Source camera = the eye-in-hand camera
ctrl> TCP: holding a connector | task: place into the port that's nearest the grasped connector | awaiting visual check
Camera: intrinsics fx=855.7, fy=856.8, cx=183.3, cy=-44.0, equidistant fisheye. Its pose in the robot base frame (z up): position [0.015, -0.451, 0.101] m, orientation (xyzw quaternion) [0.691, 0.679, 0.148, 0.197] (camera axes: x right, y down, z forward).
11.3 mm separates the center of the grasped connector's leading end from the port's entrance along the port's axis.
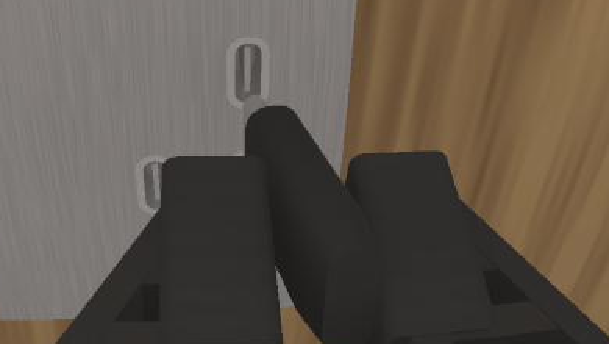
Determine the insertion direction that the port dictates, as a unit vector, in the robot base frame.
[0.00, -0.11, -0.99]
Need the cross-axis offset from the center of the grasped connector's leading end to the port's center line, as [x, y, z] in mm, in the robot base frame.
[0.7, 0.7, -0.1]
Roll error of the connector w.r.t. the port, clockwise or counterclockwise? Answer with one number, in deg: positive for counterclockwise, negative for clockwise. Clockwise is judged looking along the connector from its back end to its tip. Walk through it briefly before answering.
Across its tip, its midline runs from (242, 128) to (264, 126)
Matched to the port, that would run from (242, 129) to (264, 126)
So it's rolled about 2° clockwise
Answer: -2
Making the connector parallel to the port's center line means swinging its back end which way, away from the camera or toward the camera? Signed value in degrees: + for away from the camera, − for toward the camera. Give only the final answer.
11
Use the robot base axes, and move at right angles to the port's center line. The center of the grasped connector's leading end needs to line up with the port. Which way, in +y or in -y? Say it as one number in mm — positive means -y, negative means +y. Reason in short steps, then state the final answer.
Move right ≈ 0.5 mm, along [-0.15, 0.98, -0.11]
Move away from the camera ≈ 0.8 mm, along [0.99, 0.15, -0.02]
y: 0.5 × 0.98 + 0.8 × 0.15 = 0.6 mm
Answer: -0.6
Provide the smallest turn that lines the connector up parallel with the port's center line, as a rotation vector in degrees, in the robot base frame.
[8, 12, -1]
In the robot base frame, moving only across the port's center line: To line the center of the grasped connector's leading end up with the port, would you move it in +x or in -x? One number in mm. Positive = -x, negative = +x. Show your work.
Move right ≈ 0.5 mm, along [-0.15, 0.98, -0.11]
Move away from the camera ≈ 0.8 mm, along [0.99, 0.15, -0.02]
x: 0.5 × -0.15 + 0.8 × 0.99 = 0.7 mm
Answer: -0.7
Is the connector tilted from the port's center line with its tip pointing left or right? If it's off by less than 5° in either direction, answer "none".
Left
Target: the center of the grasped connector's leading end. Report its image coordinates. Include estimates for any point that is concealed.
(253, 127)
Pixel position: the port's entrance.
(248, 73)
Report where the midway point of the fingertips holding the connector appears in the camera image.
(300, 209)
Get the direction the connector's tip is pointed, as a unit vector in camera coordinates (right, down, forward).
[-0.17, -0.27, 0.95]
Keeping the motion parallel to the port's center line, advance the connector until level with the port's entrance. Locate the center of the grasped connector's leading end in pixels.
(242, 69)
